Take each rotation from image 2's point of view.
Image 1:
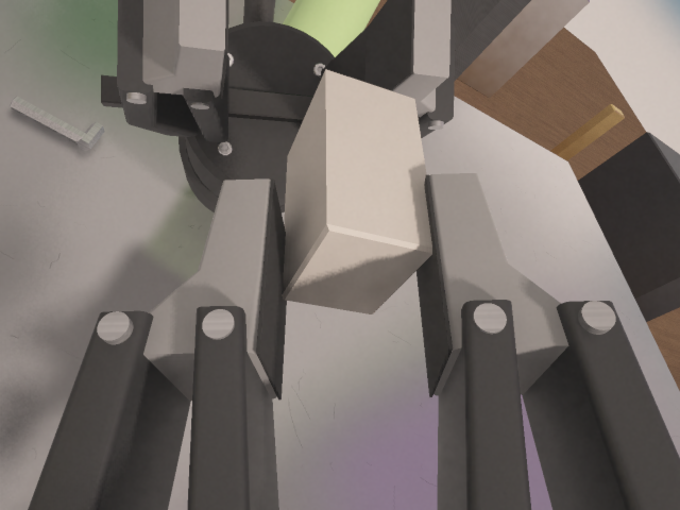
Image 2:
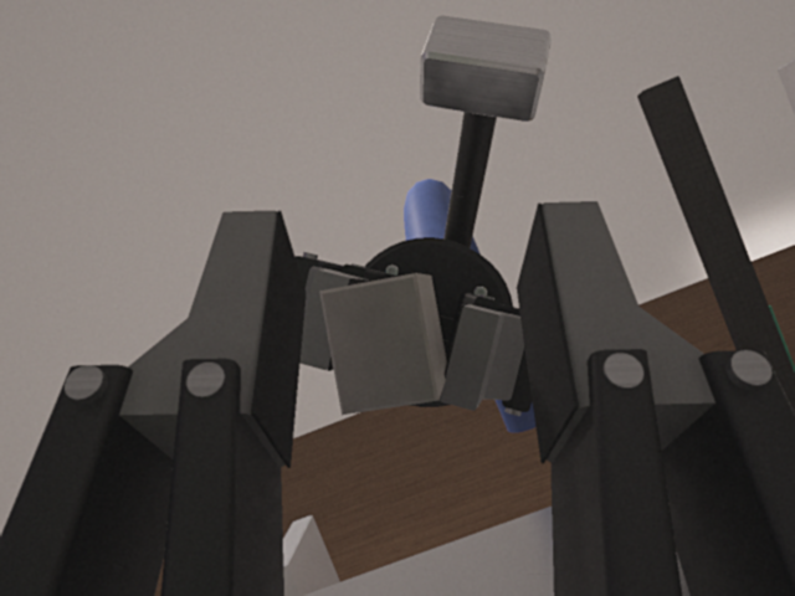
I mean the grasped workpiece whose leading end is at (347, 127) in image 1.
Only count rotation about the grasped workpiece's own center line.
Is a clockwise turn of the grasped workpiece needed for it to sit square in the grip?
Yes
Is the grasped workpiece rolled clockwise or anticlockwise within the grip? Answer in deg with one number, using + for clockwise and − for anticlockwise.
-24
